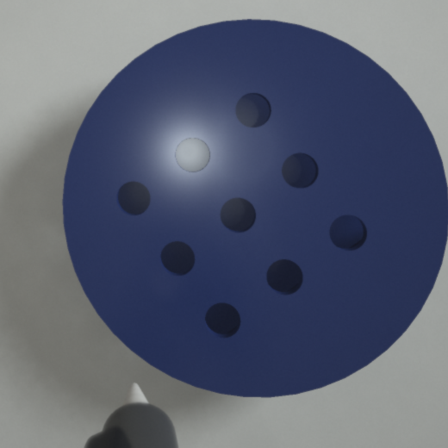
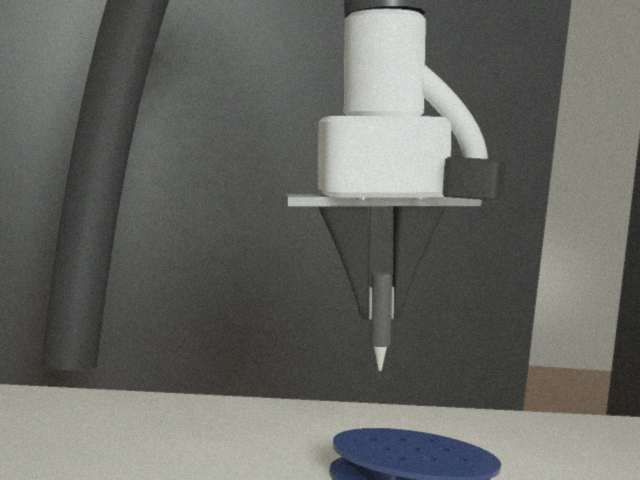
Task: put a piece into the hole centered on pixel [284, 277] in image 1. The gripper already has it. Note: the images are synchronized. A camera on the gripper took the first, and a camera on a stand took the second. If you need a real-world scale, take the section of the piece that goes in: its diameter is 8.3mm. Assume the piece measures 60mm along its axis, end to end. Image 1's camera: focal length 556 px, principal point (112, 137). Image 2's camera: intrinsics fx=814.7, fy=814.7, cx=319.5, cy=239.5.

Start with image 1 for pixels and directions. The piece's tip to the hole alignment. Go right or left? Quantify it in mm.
36.5 mm right

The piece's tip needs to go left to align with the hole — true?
No

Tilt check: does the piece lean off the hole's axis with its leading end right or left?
Left

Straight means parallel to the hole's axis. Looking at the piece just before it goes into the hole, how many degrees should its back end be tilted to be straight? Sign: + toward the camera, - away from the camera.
+5°

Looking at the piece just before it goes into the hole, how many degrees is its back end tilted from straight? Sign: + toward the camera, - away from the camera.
-5°

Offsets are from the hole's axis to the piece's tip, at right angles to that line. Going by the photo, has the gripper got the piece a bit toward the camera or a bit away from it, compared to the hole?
A bit away from the camera, 7.6 mm.

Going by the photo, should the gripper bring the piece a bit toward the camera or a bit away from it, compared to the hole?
A bit toward the camera, 7.6 mm.
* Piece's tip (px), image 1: (134, 387)
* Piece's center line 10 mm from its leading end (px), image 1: (136, 415)
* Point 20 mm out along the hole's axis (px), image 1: (300, 297)
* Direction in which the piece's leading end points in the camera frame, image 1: [0.00, -0.05, 1.00]
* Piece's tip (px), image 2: (379, 370)
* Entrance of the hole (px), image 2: (382, 447)
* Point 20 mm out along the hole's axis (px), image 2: (386, 413)
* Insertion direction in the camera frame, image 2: [-0.11, 0.99, 0.01]
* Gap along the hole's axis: 38.1 mm
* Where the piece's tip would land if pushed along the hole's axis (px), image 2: (372, 431)
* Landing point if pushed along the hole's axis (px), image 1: (148, 326)

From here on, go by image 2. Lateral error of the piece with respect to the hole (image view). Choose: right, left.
Left

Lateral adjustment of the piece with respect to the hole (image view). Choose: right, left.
Right
